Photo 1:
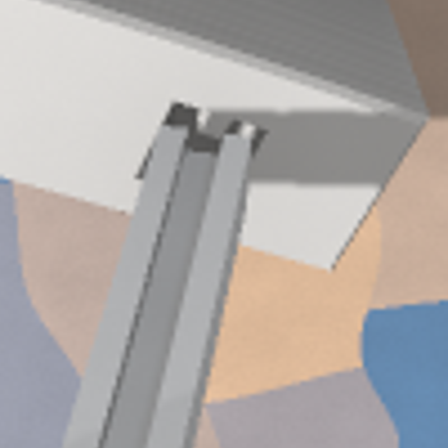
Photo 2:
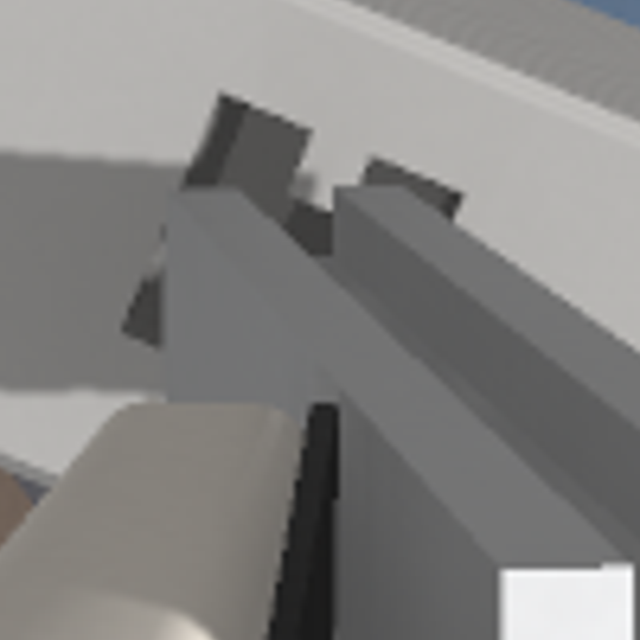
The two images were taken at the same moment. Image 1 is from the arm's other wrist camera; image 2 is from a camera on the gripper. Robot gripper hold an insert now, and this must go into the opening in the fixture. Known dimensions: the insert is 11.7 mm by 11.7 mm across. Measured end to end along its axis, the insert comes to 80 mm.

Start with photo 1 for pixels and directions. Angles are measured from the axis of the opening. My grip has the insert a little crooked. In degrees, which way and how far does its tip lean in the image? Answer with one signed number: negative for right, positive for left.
-14°

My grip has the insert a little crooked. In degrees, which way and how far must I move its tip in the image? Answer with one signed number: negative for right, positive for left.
14°

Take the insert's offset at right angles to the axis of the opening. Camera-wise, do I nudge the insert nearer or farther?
farther

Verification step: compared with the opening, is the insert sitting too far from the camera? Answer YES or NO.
NO

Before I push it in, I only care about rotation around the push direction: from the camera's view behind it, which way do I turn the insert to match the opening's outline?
Clockwise

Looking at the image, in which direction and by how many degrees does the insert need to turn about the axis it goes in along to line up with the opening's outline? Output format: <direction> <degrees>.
clockwise 21

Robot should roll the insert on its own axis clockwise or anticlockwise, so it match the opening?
clockwise
